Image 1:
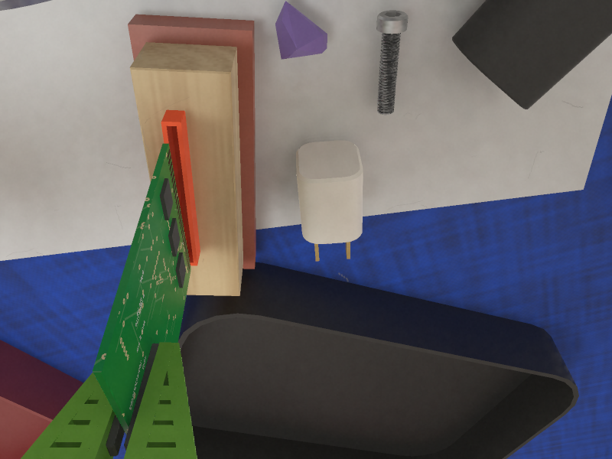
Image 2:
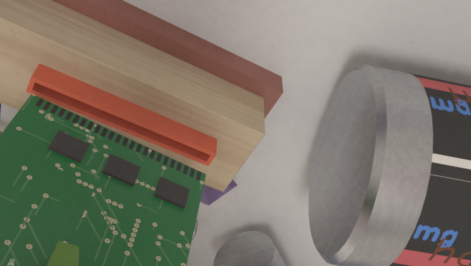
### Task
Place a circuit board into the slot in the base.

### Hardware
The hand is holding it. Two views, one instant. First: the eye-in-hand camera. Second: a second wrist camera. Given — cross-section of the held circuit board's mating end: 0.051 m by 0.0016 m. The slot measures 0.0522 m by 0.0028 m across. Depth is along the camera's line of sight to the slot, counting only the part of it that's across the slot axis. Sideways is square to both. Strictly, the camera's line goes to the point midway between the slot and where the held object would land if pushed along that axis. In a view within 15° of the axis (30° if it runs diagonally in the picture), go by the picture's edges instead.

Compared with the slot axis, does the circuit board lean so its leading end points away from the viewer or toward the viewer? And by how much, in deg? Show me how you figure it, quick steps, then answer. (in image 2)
Leading end at (121, 136)
30 mm back along its center line: (86, 213)
If it were straight, that would be at (97, 217)
The difference has a component of 0.6 px toward the viewer
At about 3.01 px/mm, that's 0.6 / 3.01 = 0.2 mm
Its back end leans asin(0.2 / 30) = 0° that way
Final answer: 0°
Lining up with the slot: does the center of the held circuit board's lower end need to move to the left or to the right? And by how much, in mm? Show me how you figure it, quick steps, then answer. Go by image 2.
Leading end at (121, 136), slot at (125, 124)
Gap along the axis ≈ 5.7 mm
Pushed straight in, it lands at (124, 124)
Its miss has a component of 0.2 px to the left
Scale that way ≈ 3.65 px/mm
Offset = 0.2 / 3.65 = 0.1 mm
Final answer: right, 0.1 mm
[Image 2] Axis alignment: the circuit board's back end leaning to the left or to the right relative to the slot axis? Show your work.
Leading end at (121, 136)
30 mm back along its center line: (86, 213)
If it were straight, that would be at (97, 217)
The difference has a component of 11.9 px to the left
At about 4.49 px/mm, that's 11.9 / 4.49 = 2.7 mm
Its back end leans asin(2.7 / 30) = 5° that way, so its leading end points to the right
Final answer: left
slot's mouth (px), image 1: (181, 202)
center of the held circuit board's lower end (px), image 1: (178, 213)
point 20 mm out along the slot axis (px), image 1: (169, 245)
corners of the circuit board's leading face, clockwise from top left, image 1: (163, 144), (169, 144), (191, 267), (186, 267)
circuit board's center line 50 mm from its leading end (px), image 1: (144, 363)
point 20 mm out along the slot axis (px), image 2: (111, 171)
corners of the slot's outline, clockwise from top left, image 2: (34, 82), (210, 155), (206, 161), (31, 89)
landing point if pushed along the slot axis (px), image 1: (182, 202)
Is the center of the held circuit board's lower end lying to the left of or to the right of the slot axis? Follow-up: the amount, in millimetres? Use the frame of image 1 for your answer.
right, 0.2 mm
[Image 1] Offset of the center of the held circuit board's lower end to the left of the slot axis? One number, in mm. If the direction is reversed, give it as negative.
-0.2
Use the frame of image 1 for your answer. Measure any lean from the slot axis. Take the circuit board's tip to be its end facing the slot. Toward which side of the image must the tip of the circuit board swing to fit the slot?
Right
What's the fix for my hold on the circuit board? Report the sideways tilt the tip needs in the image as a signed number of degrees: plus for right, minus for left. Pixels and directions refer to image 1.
2°
